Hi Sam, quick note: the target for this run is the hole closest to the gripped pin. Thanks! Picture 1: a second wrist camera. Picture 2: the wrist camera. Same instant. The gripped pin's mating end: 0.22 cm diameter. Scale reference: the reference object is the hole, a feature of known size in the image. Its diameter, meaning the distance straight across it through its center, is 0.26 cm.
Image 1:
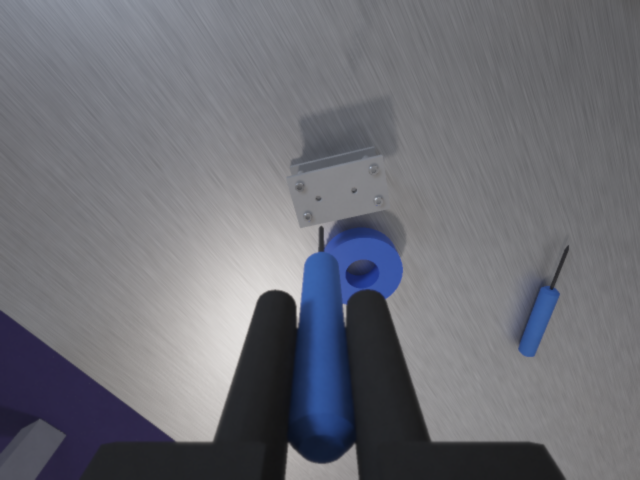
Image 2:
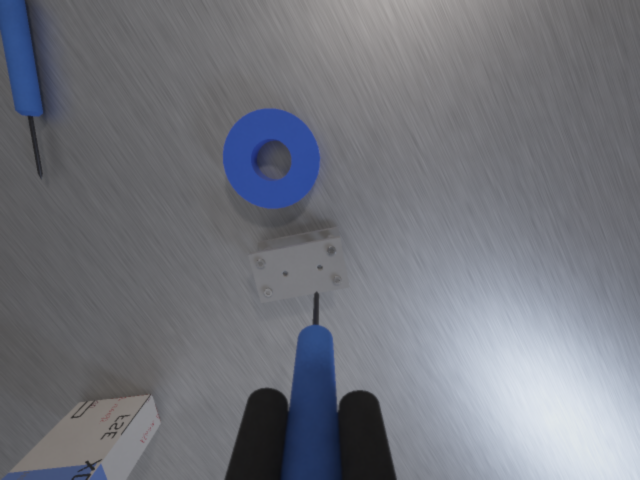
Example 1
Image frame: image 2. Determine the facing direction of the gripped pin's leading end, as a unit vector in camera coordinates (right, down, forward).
[0.00, -0.28, 0.96]
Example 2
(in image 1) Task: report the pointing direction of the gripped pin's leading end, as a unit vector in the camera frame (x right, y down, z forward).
[0.00, -0.41, 0.91]
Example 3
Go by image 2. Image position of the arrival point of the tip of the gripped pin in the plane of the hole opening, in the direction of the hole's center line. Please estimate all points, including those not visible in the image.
(318, 265)
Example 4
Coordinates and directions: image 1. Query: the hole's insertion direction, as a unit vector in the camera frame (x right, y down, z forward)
[-0.01, -0.44, 0.90]
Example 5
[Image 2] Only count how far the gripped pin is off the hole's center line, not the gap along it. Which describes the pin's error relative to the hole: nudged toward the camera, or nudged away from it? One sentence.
It's nudged toward the camera.
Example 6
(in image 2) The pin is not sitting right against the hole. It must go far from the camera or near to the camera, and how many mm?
Far from the camera, by 1 mm.
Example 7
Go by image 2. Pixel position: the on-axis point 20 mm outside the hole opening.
(318, 282)
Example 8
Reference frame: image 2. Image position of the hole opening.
(319, 267)
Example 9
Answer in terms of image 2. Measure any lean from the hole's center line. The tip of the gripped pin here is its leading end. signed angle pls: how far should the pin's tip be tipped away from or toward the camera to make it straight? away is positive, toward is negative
+2°
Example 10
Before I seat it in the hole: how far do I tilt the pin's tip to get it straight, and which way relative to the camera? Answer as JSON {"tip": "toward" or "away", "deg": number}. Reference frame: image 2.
{"tip": "away", "deg": 2}
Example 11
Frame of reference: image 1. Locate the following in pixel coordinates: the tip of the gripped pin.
(321, 225)
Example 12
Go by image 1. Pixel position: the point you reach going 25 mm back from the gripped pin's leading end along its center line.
(321, 253)
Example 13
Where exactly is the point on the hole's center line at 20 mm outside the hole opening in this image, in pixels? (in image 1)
(319, 213)
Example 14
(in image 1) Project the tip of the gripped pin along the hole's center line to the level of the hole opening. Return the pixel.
(320, 200)
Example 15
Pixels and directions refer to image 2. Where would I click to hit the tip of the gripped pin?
(316, 291)
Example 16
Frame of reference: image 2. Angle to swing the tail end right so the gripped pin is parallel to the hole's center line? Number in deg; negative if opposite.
-1
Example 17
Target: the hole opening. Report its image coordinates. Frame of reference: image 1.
(318, 198)
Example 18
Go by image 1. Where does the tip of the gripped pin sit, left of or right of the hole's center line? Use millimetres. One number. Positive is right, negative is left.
1
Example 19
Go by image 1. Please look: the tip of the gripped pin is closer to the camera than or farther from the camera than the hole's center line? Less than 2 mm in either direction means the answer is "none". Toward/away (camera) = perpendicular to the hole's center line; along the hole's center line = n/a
none
